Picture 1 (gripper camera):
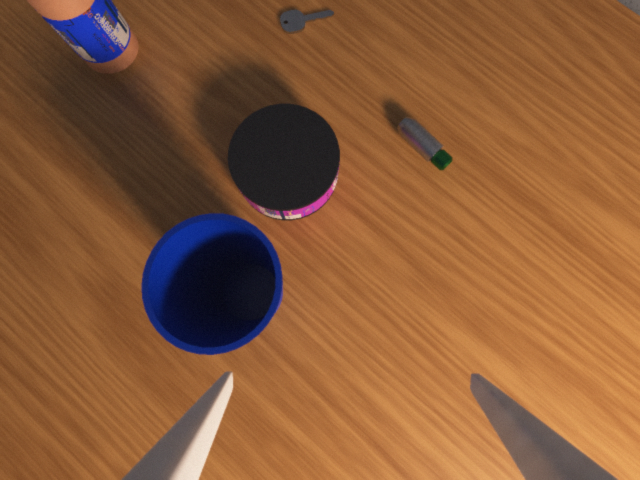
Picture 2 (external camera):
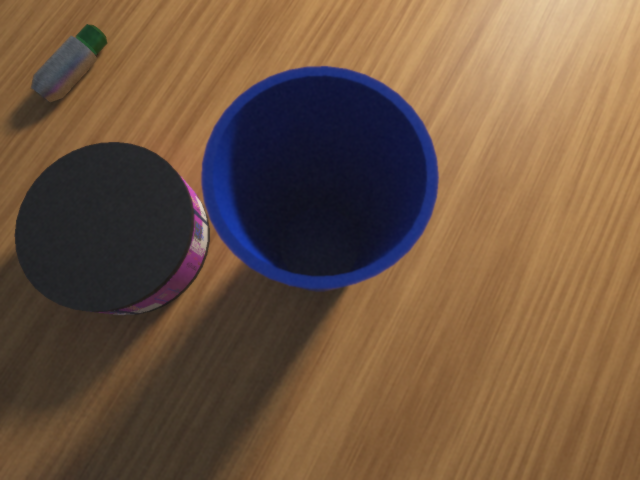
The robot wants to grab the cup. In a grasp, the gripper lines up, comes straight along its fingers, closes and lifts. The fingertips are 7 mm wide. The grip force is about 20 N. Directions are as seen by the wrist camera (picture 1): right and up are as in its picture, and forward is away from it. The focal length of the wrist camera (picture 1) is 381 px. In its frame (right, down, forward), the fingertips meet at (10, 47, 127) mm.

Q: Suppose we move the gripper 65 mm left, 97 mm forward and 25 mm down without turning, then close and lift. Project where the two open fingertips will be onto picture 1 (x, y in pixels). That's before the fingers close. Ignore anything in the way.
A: (160, 361) and (294, 362)

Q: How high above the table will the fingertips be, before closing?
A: 74 mm

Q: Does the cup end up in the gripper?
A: No

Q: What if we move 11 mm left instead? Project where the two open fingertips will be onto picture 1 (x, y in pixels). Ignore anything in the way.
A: (200, 379) and (438, 381)

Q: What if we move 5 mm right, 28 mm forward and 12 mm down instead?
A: (260, 383) and (455, 385)

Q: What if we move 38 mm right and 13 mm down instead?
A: (347, 417) and (585, 419)

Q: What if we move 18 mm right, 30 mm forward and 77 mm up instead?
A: (293, 166) and (485, 167)
